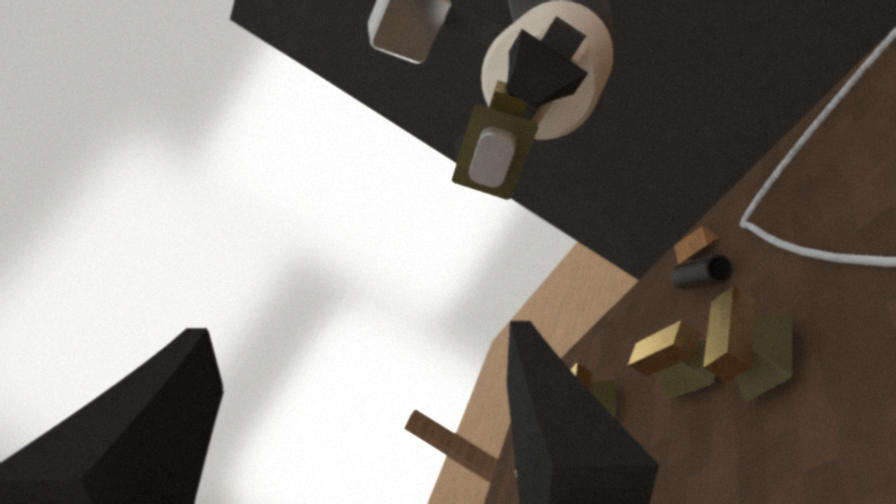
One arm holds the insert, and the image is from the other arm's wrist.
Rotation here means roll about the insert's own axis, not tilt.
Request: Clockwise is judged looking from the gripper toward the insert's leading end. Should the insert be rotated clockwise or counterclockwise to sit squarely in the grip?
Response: Counterclockwise
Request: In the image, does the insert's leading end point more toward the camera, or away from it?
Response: Toward
